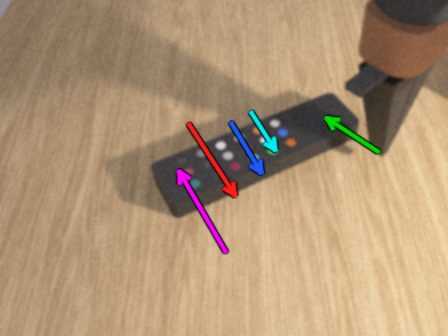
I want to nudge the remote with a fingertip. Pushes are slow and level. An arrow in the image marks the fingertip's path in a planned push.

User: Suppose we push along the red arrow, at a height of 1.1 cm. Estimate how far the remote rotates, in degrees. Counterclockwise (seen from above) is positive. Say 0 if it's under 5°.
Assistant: 36
